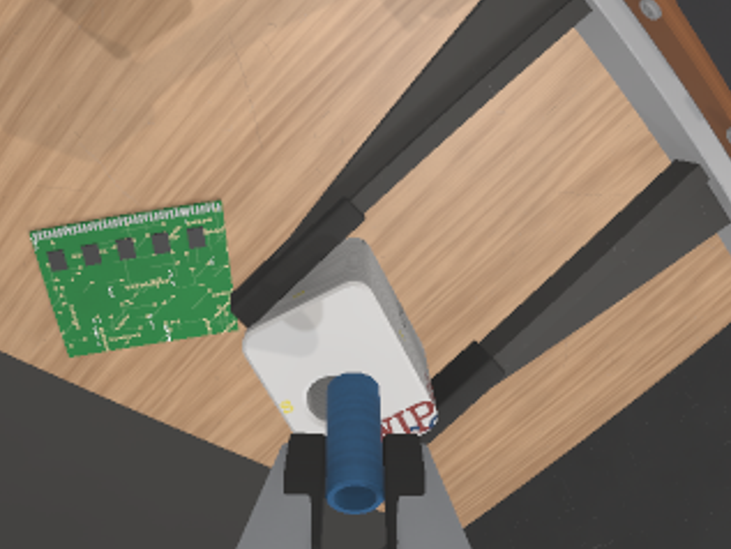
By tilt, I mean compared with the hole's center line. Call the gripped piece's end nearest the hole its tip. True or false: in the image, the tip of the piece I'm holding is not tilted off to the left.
False

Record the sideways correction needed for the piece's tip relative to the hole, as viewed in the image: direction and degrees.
Right, 2°

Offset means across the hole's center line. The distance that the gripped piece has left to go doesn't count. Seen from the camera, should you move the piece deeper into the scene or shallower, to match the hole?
Deeper

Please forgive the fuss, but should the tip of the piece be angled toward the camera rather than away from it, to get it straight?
No

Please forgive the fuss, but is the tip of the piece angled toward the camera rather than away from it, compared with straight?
Yes

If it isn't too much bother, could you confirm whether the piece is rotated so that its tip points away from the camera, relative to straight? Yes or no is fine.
No

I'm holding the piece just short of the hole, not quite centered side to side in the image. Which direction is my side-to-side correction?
Leftward.

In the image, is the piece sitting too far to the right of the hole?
Yes
